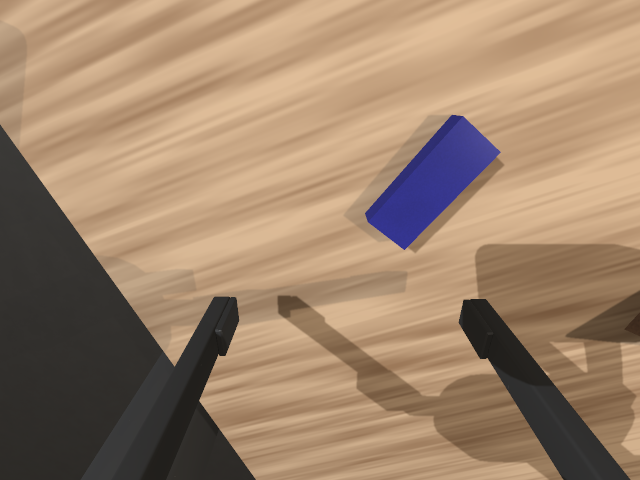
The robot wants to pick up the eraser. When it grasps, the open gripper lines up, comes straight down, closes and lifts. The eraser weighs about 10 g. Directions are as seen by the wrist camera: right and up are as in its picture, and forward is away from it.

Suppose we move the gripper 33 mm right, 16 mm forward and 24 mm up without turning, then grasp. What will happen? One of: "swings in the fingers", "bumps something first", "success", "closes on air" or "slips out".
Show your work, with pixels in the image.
Open fingertips: [319, 248] and [517, 249]
Their height above the table: 4 mm
Way in: clear.
The fingers overlap it by 7 mm from their tips.
They meet a corner or a slope.
That's too steep for friction to hold.
Answer: slips out
